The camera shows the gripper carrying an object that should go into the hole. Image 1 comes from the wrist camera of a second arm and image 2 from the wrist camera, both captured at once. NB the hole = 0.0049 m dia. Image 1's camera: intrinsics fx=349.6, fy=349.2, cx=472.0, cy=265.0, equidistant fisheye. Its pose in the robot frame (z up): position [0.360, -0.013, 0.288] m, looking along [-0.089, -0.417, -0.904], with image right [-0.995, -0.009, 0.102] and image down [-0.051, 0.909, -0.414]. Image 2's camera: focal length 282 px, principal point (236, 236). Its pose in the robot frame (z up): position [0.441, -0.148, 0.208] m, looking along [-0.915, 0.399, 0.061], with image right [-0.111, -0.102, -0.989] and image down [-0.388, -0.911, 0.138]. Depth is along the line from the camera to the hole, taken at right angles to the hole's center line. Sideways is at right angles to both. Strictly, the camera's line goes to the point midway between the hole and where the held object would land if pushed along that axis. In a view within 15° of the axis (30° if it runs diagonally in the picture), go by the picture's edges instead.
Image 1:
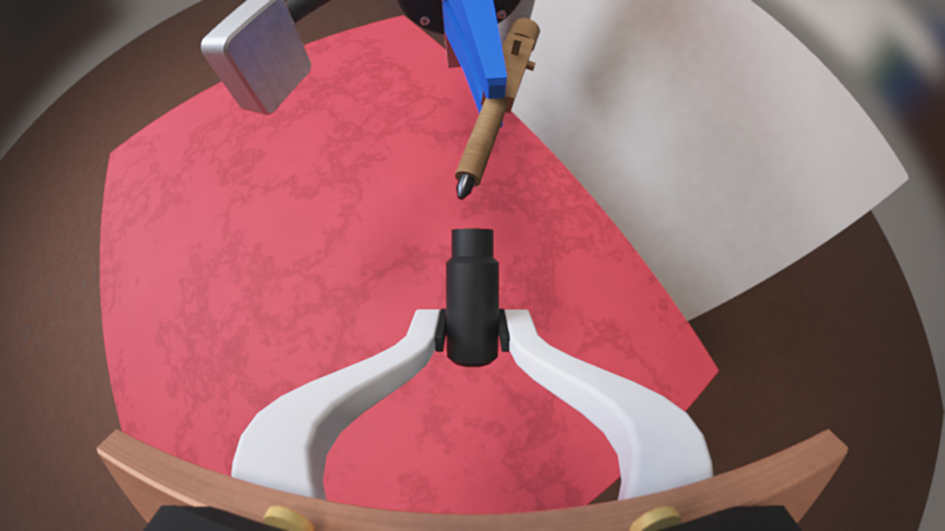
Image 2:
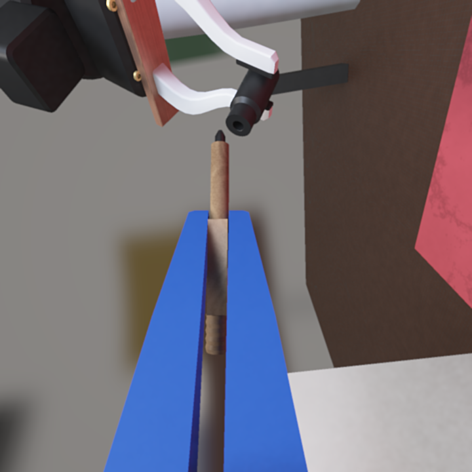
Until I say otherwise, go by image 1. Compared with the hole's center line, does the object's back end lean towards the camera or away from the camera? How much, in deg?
Away, 21 degrees
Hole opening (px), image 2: (238, 125)
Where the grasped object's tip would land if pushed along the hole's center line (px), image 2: (227, 117)
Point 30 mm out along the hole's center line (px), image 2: (209, 182)
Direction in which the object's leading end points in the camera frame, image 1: [-0.29, 0.91, -0.31]
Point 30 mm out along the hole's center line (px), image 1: (472, 123)
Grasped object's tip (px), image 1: (460, 198)
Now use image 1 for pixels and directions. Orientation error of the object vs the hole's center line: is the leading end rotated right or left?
Left
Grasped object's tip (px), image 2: (220, 130)
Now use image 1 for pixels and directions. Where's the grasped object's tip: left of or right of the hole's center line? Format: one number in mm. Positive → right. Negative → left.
-3.1
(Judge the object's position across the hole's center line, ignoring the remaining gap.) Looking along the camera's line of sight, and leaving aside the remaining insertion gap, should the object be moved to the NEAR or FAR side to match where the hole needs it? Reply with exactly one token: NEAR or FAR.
FAR
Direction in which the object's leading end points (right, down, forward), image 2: [0.00, -0.99, 0.13]
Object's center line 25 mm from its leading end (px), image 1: (487, 127)
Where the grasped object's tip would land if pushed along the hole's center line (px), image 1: (460, 228)
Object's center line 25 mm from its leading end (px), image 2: (219, 192)
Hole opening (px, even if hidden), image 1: (472, 229)
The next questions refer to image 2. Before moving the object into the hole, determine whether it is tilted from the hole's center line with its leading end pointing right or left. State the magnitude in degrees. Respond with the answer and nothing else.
Left, 25 degrees
